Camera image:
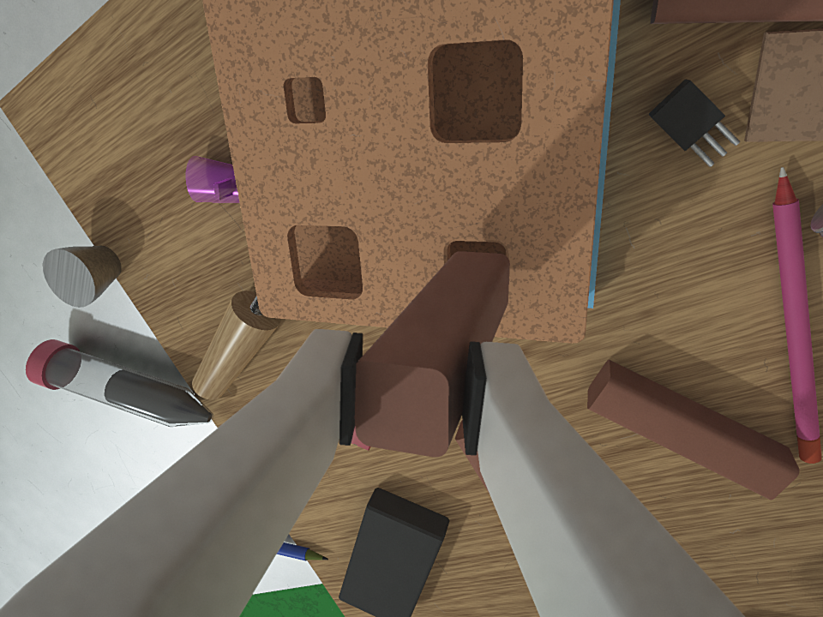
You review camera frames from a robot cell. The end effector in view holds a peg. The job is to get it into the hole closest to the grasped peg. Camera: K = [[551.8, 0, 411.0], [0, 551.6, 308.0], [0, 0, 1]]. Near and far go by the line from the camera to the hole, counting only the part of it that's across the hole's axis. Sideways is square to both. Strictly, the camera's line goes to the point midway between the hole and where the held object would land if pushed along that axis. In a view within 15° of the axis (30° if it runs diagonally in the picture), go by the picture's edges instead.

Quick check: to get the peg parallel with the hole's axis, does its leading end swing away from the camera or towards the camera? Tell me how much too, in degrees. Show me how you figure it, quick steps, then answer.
If it were straight, the peg would be seen about 24° from end-on
It's seen about 20° from end-on
Its back end leans 24 - 20 = 4° towards the camera, so its leading end points away from the camera
Final answer: 4° towards
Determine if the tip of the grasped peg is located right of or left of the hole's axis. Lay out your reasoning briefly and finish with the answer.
Leading end at (479, 280), hole at (475, 270)
Gap along the axis ≈ 11.4 mm
Pushed straight in, it lands at (485, 269)
Its miss has a component of 8.0 px right
Scale that way ≈ 2.86 px/mm
Offset = 8.0 / 2.86 = 2.8 mm
Final answer: right
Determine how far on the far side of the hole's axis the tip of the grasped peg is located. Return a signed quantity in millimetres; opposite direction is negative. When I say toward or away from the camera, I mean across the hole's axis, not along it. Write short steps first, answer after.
Leading end at (479, 280), hole at (475, 270)
Gap along the axis ≈ 11.4 mm
Pushed straight in, it lands at (485, 269)
Its miss has a component of 5.9 px towards the camera
Scale that way ≈ 2.64 px/mm
Offset = 5.9 / 2.64 = 2.2 mm
Final answer: -2.2
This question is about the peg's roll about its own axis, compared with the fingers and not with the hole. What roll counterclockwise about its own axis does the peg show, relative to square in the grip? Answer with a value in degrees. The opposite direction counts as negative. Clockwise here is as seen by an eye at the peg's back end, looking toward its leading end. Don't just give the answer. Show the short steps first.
Across its leading end, its midline runs from (451, 278) to (509, 283)
Square in the fingers, that would run from (451, 276) to (508, 285)
So it's rolled about 5° counterclockwise
Final answer: +5
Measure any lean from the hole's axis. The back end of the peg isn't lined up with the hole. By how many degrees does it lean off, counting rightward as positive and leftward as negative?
-2°
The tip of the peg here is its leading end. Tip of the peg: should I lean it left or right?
Left.
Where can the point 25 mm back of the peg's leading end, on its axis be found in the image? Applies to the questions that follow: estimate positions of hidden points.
(463, 306)
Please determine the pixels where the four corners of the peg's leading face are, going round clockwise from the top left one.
(451, 250), (510, 254), (507, 310), (450, 305)
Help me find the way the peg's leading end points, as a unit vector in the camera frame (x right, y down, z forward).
[0.29, -0.34, 0.89]
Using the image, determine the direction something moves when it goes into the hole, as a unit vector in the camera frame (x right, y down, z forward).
[0.29, -0.41, 0.87]
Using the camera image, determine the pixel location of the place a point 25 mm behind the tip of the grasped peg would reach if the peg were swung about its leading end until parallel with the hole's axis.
(464, 312)
